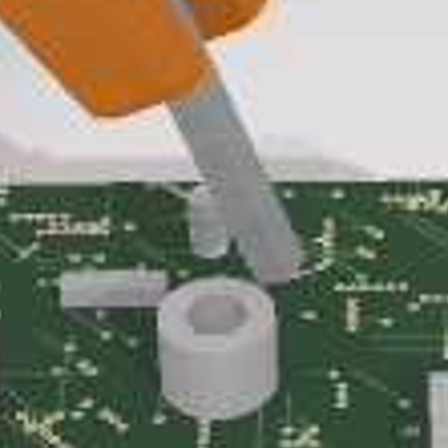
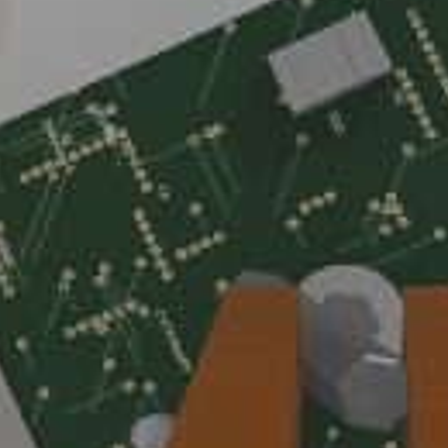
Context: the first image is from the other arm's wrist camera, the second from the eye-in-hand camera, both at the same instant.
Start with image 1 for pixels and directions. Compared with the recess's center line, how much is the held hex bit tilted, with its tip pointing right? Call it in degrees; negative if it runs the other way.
16
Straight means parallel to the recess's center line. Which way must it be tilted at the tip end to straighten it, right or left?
left
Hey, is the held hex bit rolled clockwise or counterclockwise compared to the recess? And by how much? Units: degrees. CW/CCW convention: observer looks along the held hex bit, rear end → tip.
6 degrees clockwise
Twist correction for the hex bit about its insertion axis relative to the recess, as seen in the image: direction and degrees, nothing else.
counterclockwise 6°
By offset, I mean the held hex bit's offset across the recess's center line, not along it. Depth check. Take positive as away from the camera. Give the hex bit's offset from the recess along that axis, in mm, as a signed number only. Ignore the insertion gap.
+6
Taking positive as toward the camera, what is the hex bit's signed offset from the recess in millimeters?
-6 mm
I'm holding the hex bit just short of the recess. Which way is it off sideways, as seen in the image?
Right.
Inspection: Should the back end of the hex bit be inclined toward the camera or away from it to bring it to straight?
The back end should be inclined 10° away from the camera.
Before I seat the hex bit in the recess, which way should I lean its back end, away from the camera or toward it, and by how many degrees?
Away from the camera, by 10 degrees.
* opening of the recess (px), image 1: [216, 314]
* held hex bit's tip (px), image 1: [277, 264]
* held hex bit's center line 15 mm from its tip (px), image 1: [227, 162]
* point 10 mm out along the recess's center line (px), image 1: [211, 230]
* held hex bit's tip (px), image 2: [254, 299]
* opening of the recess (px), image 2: [345, 325]
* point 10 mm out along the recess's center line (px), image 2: [341, 326]
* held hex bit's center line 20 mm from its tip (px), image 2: [306, 339]
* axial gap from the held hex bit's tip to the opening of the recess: 0.1 cm
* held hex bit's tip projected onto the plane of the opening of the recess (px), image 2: [255, 299]
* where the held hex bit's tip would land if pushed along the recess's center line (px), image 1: [277, 271]
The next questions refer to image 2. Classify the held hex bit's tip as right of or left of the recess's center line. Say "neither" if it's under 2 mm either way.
left
